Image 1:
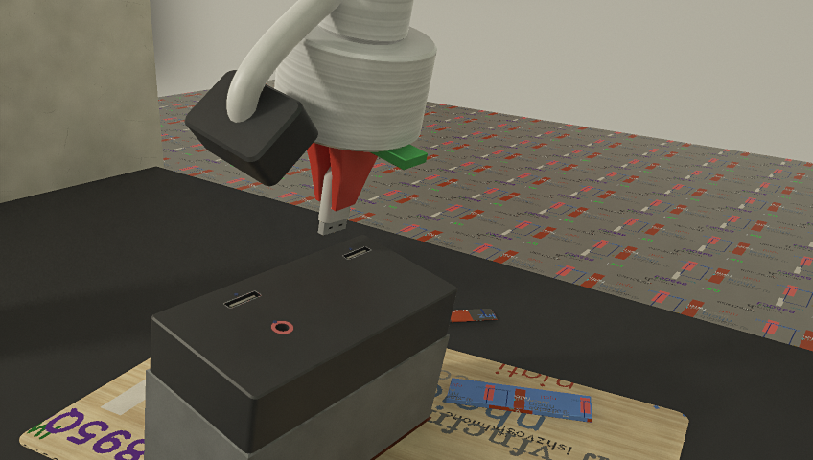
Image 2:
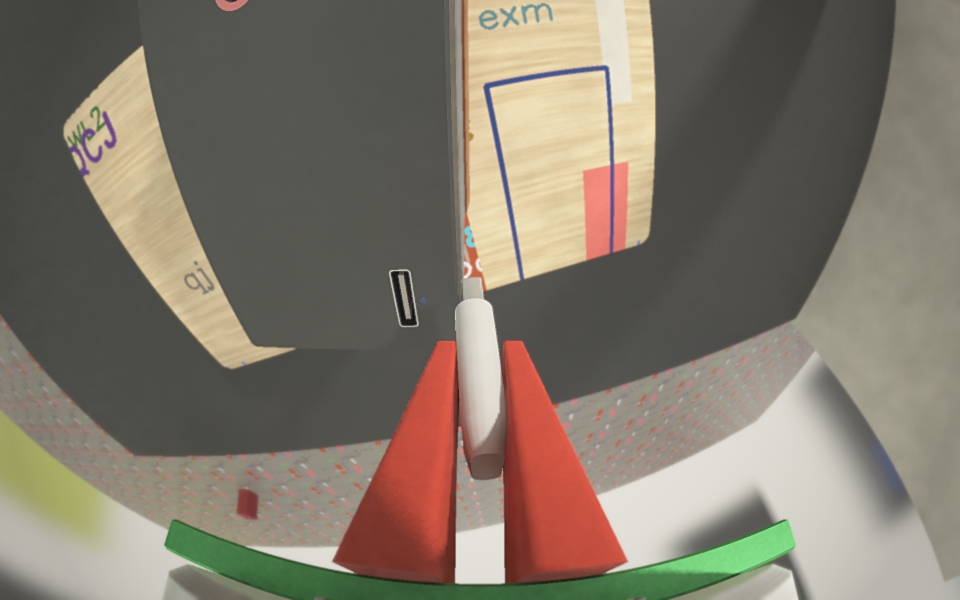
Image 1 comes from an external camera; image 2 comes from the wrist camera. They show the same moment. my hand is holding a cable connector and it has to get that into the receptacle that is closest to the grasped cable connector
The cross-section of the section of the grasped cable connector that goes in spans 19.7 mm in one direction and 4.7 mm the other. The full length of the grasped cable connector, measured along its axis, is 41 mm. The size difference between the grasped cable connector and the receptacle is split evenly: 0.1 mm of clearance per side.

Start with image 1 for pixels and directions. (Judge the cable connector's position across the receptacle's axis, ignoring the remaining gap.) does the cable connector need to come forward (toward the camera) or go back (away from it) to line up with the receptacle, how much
forward, 9 mm
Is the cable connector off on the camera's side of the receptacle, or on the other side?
the other side
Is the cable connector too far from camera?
Yes
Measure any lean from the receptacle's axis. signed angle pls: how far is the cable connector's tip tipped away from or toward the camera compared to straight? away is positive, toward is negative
-5°
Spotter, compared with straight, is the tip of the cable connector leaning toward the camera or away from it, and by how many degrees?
Toward the camera, 5°
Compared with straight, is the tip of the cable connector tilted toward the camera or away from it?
The tip is tilted 5° toward the camera.
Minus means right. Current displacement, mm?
17 mm
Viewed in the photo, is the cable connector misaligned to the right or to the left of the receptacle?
Left
